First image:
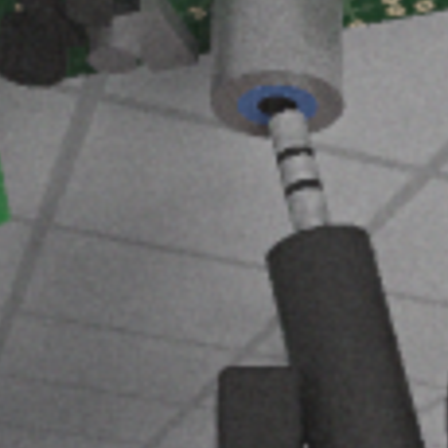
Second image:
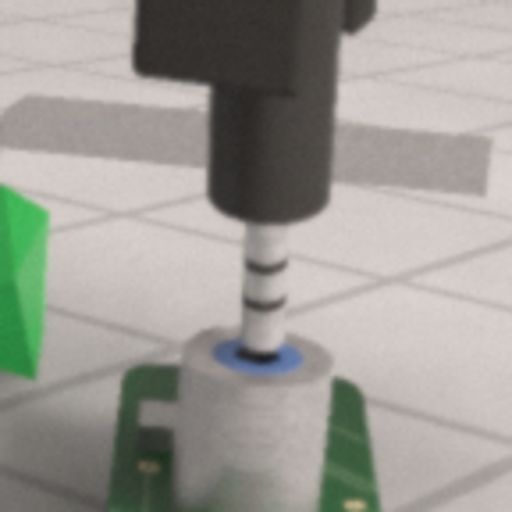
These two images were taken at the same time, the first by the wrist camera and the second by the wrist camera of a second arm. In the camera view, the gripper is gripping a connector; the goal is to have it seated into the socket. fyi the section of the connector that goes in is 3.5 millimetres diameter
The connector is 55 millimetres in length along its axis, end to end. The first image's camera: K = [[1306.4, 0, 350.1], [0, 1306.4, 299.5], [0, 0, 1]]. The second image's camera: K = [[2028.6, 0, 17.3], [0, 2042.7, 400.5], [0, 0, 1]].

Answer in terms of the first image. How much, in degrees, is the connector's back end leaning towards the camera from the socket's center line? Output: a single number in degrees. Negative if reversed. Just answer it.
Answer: 1
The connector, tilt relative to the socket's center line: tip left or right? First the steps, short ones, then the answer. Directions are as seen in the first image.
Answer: Tip at (285, 116)
30 mm back along its center line: (358, 416)
If it were straight, that would be at (284, 426)
The difference has a component of 73.7 px right
At about 11.77 px/mm, that's 73.7 / 11.77 = 6.3 mm
Its back end leans asin(6.3 / 30) = 12° that way, so its tip points left
=> left
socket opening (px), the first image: (277, 105)
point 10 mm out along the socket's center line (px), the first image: (277, 201)
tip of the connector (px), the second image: (261, 344)
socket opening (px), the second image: (257, 356)
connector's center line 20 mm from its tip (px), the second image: (271, 125)
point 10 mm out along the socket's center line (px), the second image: (267, 241)
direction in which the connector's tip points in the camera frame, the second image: [0.03, 0.81, 0.58]
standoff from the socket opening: 1.4 mm
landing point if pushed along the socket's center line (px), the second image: (260, 360)
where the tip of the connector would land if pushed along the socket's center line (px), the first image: (285, 103)
